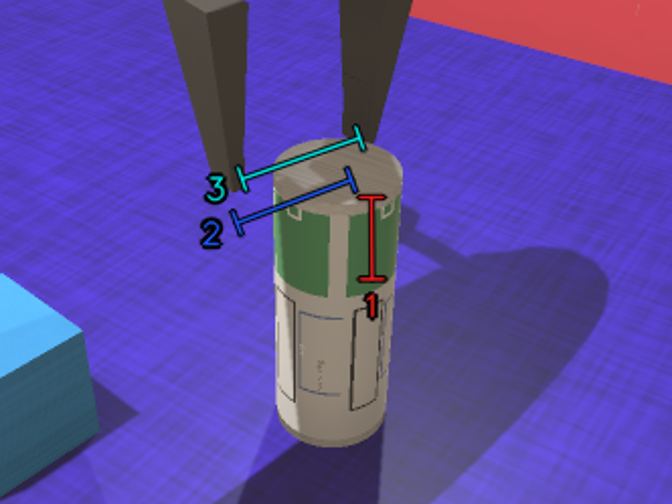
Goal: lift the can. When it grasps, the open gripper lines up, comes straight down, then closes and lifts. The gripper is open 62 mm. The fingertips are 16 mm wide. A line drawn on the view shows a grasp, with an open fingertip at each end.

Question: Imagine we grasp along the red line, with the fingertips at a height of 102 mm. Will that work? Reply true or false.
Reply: true
